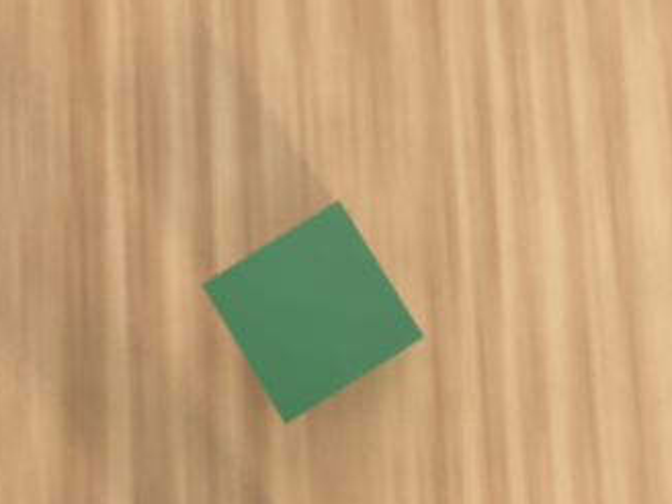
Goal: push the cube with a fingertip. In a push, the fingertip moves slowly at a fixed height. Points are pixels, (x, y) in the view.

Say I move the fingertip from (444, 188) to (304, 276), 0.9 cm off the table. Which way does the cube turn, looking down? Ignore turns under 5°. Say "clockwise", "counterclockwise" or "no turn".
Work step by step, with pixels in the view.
In the view, it goes mostly left.
The center of mass is at (317, 310).
The push's line passes above the center of mass.
Pushing left, above the center of mass, turns it counterclockwise.
Answer: counterclockwise
